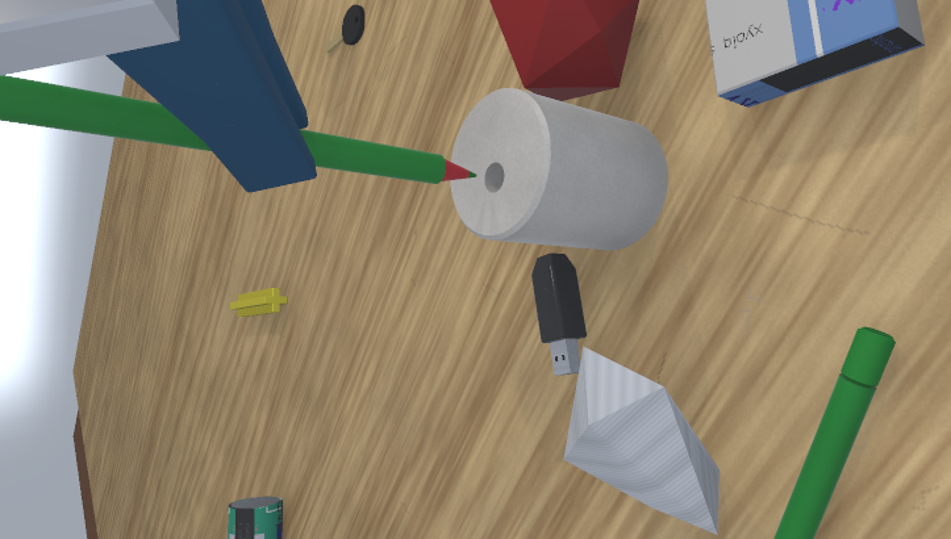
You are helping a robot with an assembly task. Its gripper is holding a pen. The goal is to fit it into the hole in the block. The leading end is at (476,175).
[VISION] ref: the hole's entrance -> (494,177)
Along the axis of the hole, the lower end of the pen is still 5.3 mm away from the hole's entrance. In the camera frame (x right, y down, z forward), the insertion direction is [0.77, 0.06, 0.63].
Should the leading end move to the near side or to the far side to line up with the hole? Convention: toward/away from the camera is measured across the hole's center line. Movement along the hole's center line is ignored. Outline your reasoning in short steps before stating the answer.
Leading end at (476,175), hole at (494,177)
Gap along the axis ≈ 5.3 mm
Pushed straight in, it lands at (489,177)
Its miss has a component of 4.4 px to the far side
Scale that way ≈ 2.11 px/mm
Offset = 4.4 / 2.11 = 2.1 mm
=> near side
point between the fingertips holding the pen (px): (276,149)
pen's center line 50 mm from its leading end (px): (319,150)
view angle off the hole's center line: 50°
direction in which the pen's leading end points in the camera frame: [0.77, 0.06, 0.63]
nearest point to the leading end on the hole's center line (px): (480,175)
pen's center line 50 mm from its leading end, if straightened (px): (319,150)
